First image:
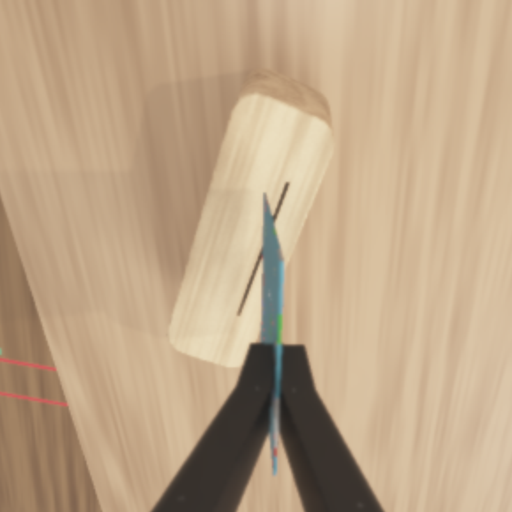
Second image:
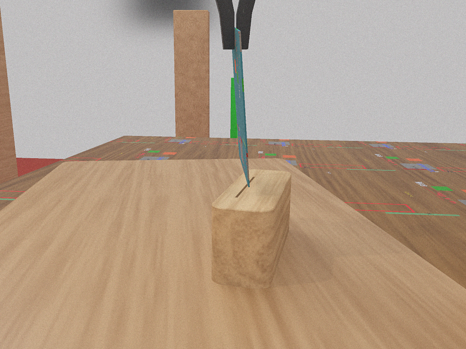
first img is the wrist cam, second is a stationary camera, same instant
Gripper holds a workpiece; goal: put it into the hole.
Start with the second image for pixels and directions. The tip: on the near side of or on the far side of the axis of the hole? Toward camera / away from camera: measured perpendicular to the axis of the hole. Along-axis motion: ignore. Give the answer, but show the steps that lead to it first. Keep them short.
The second image: tip at (243, 169), hole at (246, 186)
The first image: tip at (263, 273), hole at (261, 253)
Let g be the gap along the axis, d the offset away from the second image's camera, and s the offset to the right in the second image
s ≈ -1.6 mm
In the second image it looks 10.3 mm out along the axis: 0.97 g + 0.25 d = 10.3
In the first image it looks 6.3 mm out along the axis: 0.41 g + 0.91 d + 0.01 s = 6.3
Solving: g = 10.0 mm, d = 2.4 mm
So: far side
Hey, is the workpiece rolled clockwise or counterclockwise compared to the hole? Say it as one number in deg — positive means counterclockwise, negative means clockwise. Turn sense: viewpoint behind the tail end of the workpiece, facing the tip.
18
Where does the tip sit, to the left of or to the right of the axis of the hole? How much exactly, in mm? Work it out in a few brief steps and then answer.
Tip at (243, 169), hole at (246, 186)
Gap along the axis ≈ 10.0 mm
Pushed straight in, it lands at (243, 185)
Its miss has a component of 2.4 px left
Scale that way ≈ 1.56 px/mm
Offset = 2.4 / 1.56 = 1.5 mm
So: 1.5 mm left
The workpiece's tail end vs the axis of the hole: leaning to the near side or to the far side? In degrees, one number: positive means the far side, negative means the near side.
-10
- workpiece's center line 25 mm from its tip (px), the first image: (266, 295)
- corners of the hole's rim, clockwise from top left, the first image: (285, 183), (289, 185), (240, 314), (236, 313)
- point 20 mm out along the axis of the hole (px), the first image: (257, 278)
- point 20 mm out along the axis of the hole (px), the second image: (246, 155)
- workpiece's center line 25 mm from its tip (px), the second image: (241, 132)
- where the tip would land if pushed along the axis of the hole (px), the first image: (264, 261)
